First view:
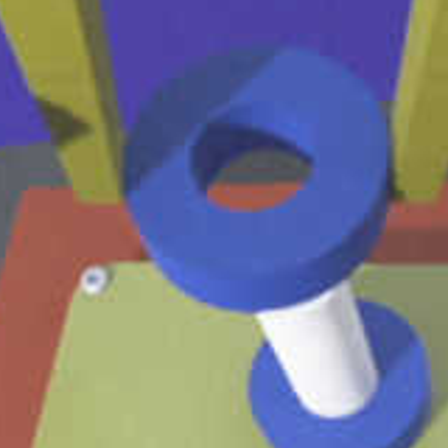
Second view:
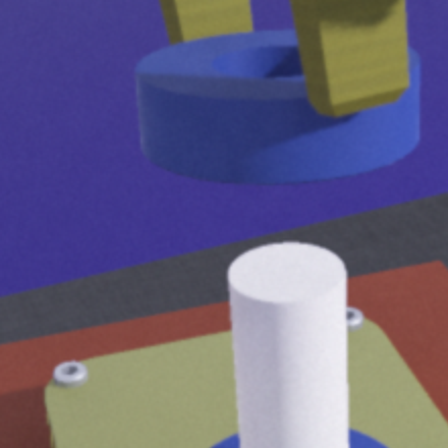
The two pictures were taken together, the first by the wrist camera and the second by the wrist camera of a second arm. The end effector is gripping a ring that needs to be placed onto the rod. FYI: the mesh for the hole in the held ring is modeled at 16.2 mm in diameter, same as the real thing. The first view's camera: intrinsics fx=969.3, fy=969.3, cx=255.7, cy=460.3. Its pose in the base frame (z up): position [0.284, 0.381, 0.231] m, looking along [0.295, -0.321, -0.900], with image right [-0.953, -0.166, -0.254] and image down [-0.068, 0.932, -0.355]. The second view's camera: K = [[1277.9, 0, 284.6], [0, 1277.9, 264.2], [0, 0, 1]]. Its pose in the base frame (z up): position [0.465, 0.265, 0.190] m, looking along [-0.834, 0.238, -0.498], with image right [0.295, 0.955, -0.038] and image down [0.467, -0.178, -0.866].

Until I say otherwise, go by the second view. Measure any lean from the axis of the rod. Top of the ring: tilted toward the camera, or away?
Away
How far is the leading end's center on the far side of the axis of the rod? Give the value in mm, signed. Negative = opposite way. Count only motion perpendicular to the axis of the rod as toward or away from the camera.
0.2
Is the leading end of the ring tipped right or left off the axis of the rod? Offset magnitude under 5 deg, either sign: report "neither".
neither
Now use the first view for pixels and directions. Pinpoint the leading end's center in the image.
(262, 200)
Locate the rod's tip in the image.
(291, 273)
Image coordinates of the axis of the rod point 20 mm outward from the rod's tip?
(259, 195)
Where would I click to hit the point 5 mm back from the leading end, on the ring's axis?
(257, 178)
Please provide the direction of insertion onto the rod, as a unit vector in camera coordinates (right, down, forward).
[0.25, 0.36, 0.90]
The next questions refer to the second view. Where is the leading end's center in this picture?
(280, 139)
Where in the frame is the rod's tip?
(286, 271)
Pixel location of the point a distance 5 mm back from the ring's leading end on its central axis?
(278, 100)
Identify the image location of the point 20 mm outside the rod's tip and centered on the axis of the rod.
(280, 132)
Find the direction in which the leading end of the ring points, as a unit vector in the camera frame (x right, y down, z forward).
[0.04, 0.92, 0.39]
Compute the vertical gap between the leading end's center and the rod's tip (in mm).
18.9
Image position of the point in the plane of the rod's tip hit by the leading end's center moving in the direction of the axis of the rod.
(286, 271)
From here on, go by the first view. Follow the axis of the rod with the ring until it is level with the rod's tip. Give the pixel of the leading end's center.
(293, 273)
